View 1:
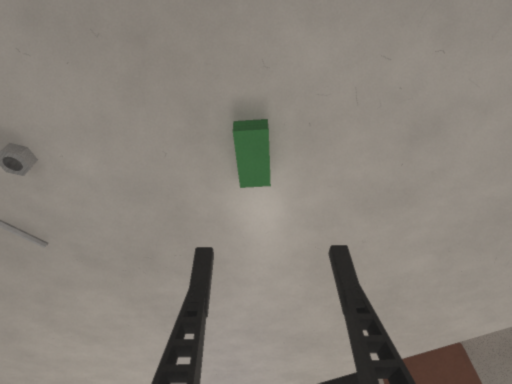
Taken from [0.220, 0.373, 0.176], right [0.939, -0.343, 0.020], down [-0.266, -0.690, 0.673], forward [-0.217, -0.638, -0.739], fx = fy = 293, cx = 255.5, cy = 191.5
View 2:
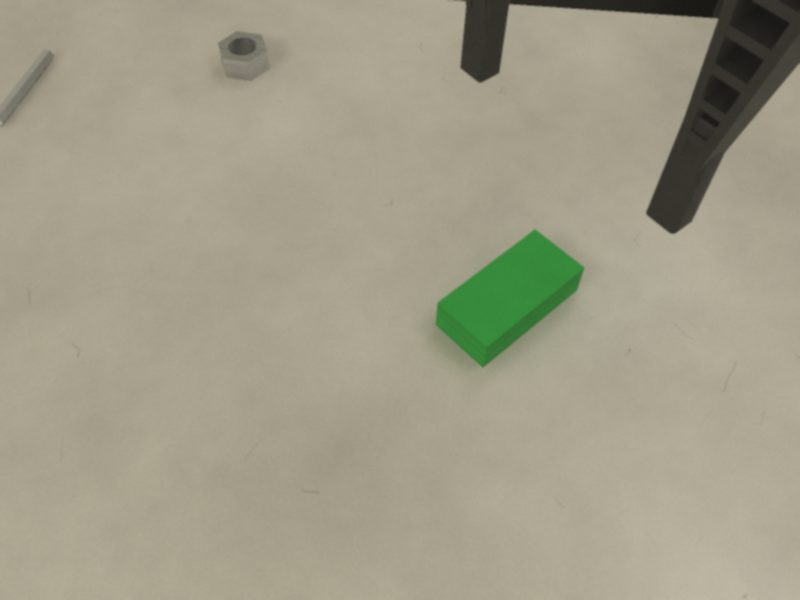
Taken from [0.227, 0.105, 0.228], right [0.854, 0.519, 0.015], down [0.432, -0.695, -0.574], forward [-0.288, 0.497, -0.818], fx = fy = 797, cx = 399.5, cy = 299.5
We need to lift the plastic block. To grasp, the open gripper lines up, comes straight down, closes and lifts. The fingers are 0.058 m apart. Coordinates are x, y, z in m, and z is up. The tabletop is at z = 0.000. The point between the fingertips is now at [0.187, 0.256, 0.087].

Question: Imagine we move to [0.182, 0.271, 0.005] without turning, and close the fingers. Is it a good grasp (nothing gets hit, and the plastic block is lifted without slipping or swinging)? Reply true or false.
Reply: true

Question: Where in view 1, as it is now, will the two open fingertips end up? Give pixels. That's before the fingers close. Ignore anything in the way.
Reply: [207, 141] and [292, 140]
